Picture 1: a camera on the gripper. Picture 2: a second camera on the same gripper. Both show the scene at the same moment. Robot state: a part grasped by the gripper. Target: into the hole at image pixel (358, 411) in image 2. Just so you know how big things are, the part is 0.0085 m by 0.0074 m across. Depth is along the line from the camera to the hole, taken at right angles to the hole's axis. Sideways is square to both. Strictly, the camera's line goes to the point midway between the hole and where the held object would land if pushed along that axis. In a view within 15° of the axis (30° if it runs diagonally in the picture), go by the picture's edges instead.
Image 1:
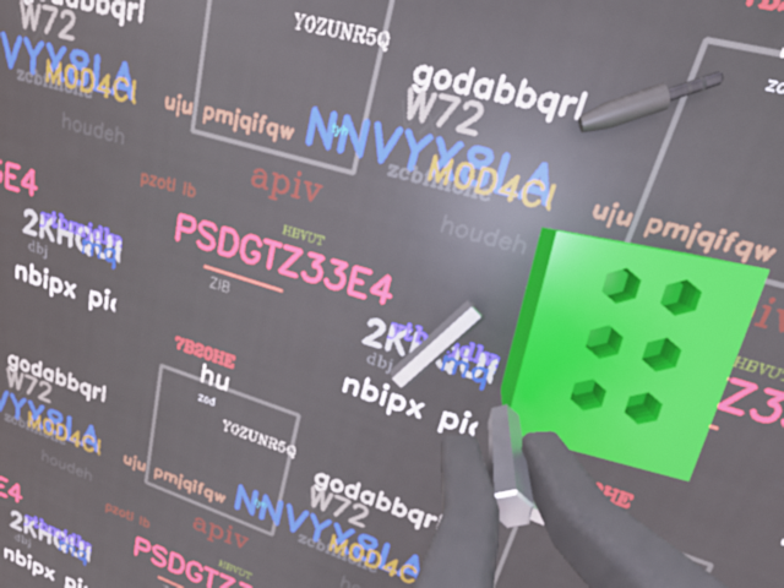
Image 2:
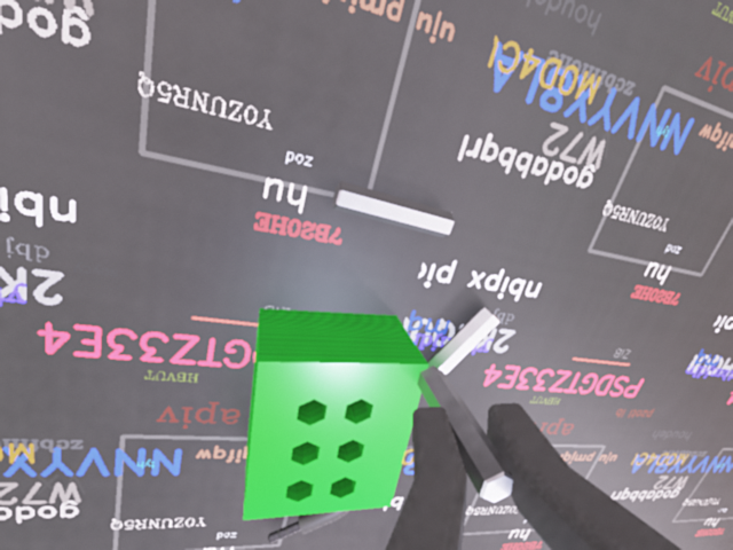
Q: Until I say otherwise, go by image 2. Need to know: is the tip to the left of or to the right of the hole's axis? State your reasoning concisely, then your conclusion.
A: Tip at [429, 376], hole at [358, 411]
Gap along the axis ≈ 0.2 mm
Pushed straight in, it lands at [429, 376]
Its miss has a component of 78.7 px to the right
Scale that way ≈ 3.46 px/mm
Offset = 78.7 / 3.46 = 22.7 mm
Answer: Right
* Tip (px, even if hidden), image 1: [503, 417]
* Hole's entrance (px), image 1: [588, 395]
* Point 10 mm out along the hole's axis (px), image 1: [597, 412]
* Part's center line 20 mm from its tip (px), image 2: [460, 426]
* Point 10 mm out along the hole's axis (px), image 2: [366, 437]
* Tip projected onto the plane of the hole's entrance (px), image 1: [503, 417]
